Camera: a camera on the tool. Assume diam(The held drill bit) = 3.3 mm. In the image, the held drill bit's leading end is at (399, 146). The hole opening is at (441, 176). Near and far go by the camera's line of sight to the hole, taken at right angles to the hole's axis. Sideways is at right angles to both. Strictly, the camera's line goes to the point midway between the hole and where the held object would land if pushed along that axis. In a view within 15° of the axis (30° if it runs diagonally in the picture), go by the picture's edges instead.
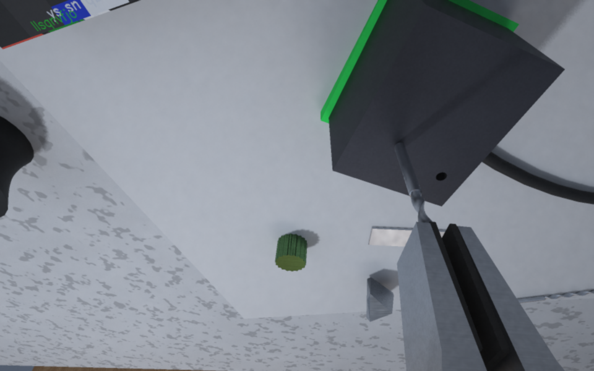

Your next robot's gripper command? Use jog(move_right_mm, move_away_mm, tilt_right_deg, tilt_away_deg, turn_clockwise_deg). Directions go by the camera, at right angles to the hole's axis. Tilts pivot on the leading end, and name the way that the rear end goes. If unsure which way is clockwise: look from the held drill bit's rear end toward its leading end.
jog(8.5, 18.2, 0, 2, 0)
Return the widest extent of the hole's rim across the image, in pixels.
12 px
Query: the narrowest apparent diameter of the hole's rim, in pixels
8 px
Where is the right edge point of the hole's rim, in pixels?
(446, 174)
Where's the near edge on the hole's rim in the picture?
(439, 172)
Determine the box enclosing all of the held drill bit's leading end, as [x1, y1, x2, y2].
[394, 141, 404, 150]
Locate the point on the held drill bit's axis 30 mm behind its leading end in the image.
(421, 210)
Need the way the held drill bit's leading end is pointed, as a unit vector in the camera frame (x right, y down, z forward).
[0.05, -0.62, 0.79]
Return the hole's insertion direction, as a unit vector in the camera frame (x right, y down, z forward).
[0.03, -0.64, 0.77]
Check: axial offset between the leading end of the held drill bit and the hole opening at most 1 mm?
Yes
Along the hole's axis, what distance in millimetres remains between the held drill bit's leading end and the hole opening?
0 mm
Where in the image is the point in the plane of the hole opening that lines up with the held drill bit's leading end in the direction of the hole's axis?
(399, 146)
